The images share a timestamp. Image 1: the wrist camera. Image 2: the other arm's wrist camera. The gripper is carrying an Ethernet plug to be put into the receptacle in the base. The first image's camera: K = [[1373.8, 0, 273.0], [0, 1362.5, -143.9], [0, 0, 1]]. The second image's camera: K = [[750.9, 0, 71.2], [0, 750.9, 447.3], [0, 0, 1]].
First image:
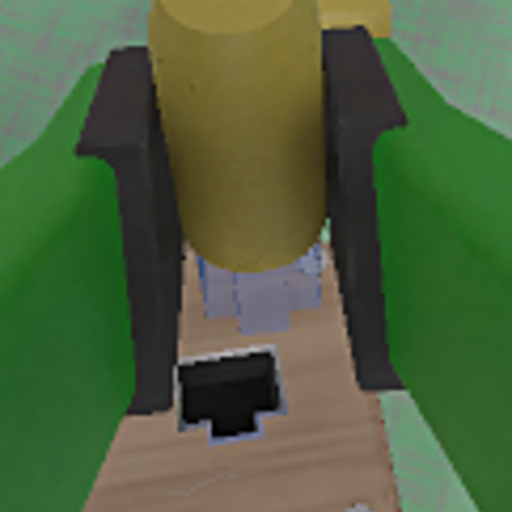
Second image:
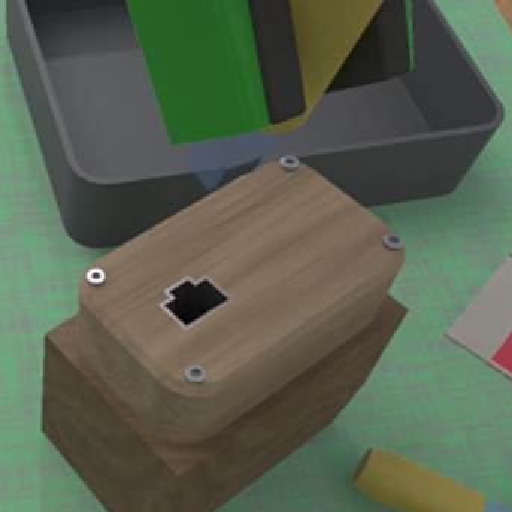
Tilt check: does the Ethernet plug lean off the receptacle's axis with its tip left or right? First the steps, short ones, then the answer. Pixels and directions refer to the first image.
Tip at [261, 284]
30 mm back along its center line: [243, 113]
If it were straight, that would be at [274, 185]
The difference has a component of 31.4 px left
At about 11.68 px/mm, that's 31.4 / 11.68 = 2.7 mm
Its rear end leans asin(2.7 / 30) = 5° that way, so its tip points right
Answer: Right
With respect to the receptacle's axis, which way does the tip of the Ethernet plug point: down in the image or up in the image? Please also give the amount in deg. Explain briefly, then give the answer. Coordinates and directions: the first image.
Tip at [261, 284]
30 mm back along its center line: [243, 113]
If it were straight, that would be at [274, 185]
The difference has a component of 76.2 px up in the image
At about 11.09 px/mm, that's 76.2 / 11.09 = 6.9 mm
Its rear end leans asin(6.9 / 30) = 13° that way, so its tip points down in the image
Answer: 13° down
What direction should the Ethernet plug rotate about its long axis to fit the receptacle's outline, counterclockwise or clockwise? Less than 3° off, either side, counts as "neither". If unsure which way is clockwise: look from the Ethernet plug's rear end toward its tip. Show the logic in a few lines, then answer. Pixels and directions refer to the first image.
Across its tip, its midline runs from [205, 289] to [318, 279]
Matched to the receptacle, that would run from [205, 294] to [317, 274]
So it's rolled about 5° clockwise
Answer: Counterclockwise
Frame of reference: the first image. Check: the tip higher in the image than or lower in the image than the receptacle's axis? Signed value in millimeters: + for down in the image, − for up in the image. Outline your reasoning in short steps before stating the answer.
Tip at [261, 284], receptacle at [228, 386]
Gap along the axis ≈ 38.5 mm
Pushed straight in, it lands at [251, 368]
Its miss has a component of 18.3 px up in the image
Scale that way ≈ 8.29 px/mm
Offset = 18.3 / 8.29 = 2.2 mm
Answer: -2.2
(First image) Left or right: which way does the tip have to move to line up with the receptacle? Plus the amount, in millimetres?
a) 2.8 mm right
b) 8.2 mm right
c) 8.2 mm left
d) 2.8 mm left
d
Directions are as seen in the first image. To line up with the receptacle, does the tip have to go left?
Yes
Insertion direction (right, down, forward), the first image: [-0.04, 0.54, 0.84]
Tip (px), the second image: [223, 164]
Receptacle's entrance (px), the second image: [196, 302]
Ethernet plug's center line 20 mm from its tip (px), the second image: [276, 68]
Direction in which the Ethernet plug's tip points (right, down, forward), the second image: [-0.19, 0.33, 0.92]
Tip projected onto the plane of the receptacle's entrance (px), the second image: [191, 314]
